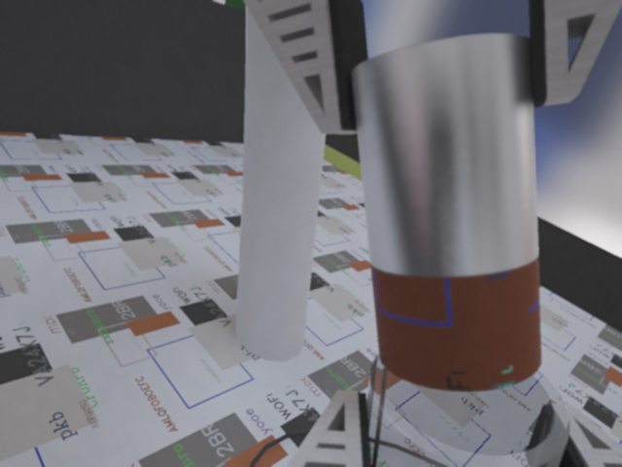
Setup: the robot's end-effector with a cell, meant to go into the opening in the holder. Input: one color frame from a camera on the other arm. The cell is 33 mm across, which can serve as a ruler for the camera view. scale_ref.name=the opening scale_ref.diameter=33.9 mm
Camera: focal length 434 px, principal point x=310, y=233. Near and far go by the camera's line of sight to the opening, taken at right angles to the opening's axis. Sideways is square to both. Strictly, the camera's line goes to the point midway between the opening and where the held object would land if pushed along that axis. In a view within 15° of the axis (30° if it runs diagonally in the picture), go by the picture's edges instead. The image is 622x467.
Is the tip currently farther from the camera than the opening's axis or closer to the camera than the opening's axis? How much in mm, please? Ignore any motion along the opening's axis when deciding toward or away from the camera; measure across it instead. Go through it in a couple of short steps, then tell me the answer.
Tip at x=455, y=353, opening at x=464, y=386
Gap along the axis ≈ 4.5 mm
Pushed straight in, it lands at x=452, y=369
Its miss has a component of 12.5 px farther from the camera
Scale that way ≈ 2.96 px/mm
Offset = 12.5 / 2.96 = 4.2 mm
So: farther, 4.2 mm
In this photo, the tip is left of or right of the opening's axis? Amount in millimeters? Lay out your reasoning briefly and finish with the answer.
Tip at x=455, y=353, opening at x=464, y=386
Gap along the axis ≈ 4.5 mm
Pushed straight in, it lands at x=452, y=369
Its miss has a component of 14.8 px left
Scale that way ≈ 5.02 px/mm
Offset = 14.8 / 5.02 = 2.9 mm
So: left, 2.9 mm
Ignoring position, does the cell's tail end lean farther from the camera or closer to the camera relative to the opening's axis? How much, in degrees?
farther, 9°
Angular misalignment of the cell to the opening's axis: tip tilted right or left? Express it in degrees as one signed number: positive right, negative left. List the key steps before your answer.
Tip at x=455, y=353
50 mm back along its center line: x=440, y=116
If it were straight, that would be at x=502, y=116
The difference has a component of 65.4 px left
At about 5.66 px/mm, that's 65.4 / 5.66 = 11.6 mm
Its tail end leans asin(11.6 / 50) = 13° that way, so its tip points right
So: 13
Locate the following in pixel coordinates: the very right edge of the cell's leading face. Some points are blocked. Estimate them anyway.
x=541, y=359
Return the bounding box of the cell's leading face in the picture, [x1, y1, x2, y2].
[379, 324, 541, 393]
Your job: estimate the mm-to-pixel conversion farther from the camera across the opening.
3.1
